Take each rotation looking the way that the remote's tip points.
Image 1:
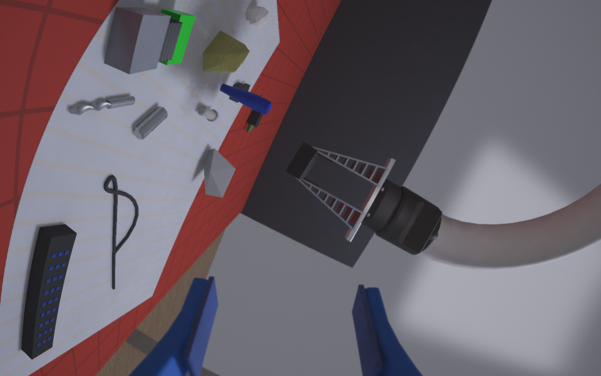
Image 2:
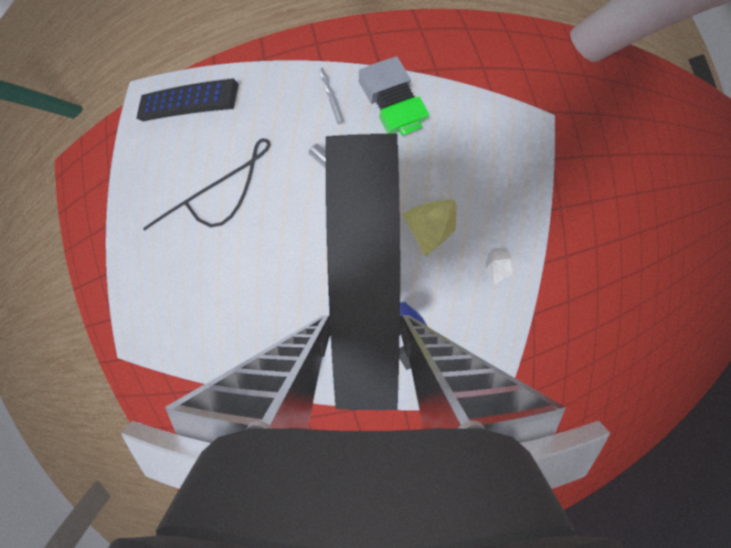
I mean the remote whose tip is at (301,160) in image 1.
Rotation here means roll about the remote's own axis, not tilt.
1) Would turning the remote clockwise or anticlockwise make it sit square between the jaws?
clockwise
